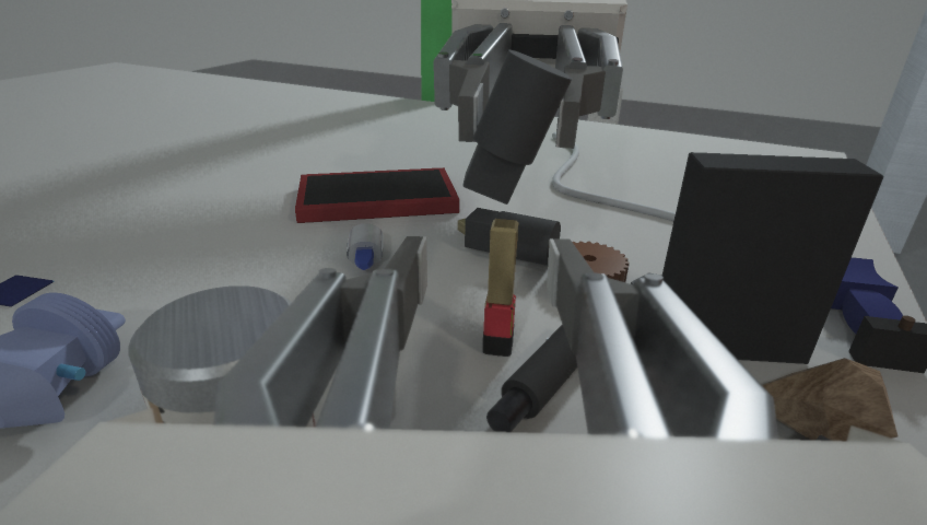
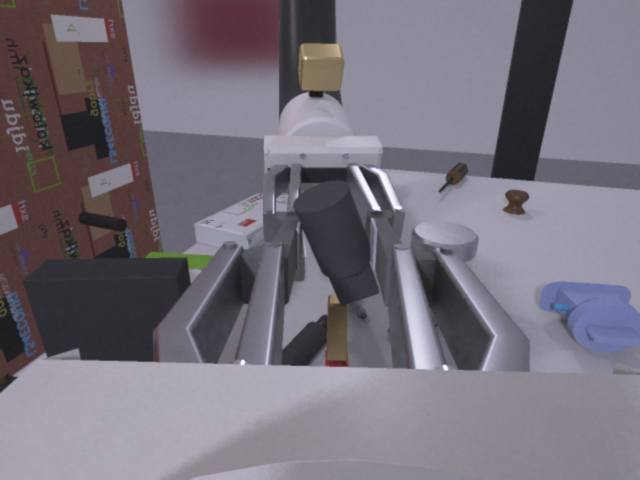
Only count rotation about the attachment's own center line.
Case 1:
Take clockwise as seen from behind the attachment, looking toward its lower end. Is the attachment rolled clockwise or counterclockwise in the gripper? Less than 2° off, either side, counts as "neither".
Counterclockwise
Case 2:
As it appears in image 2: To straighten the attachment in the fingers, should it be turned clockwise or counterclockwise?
Clockwise
